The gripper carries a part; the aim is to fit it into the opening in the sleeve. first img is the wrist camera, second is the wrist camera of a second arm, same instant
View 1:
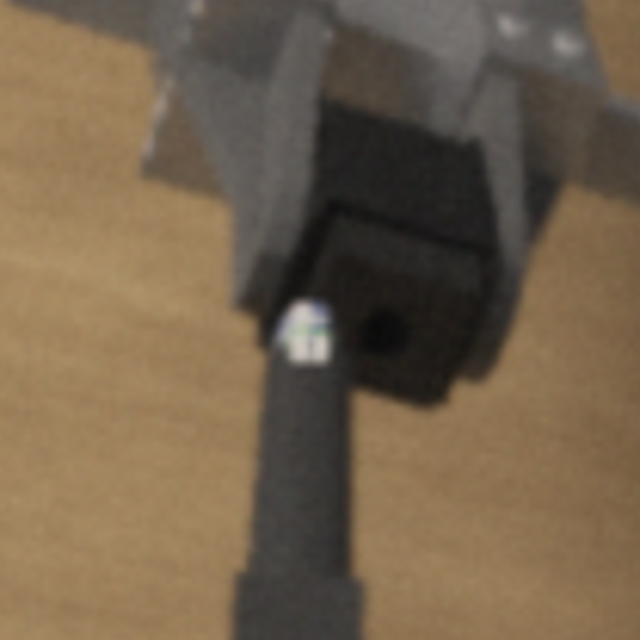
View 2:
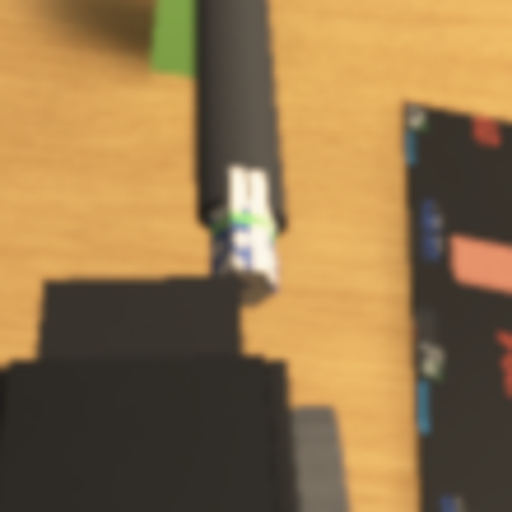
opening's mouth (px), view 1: (385, 333)
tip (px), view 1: (310, 326)
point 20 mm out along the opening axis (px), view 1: (390, 469)
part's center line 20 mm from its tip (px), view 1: (304, 465)
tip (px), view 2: (244, 287)
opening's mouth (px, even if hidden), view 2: (145, 337)
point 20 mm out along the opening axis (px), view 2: (151, 125)
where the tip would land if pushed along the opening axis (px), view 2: (246, 330)
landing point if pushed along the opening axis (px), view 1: (311, 305)
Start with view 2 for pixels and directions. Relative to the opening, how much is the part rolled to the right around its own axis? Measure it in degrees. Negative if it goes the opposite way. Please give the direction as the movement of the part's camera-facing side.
16
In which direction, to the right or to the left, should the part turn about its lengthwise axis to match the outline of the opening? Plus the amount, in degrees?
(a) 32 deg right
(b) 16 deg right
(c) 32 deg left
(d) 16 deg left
d
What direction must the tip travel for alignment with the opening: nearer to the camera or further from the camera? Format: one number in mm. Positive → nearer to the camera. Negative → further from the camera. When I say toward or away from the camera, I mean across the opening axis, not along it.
-0.7
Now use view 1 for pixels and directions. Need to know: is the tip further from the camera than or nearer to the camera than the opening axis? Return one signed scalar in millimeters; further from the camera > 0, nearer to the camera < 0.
-3.2
